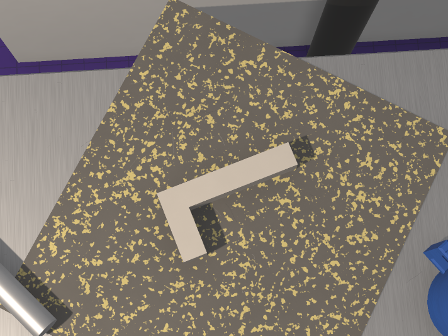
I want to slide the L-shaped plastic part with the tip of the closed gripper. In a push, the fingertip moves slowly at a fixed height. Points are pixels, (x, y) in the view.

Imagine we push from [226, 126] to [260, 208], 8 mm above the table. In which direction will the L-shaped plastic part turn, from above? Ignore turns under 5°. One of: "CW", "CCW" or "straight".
CW
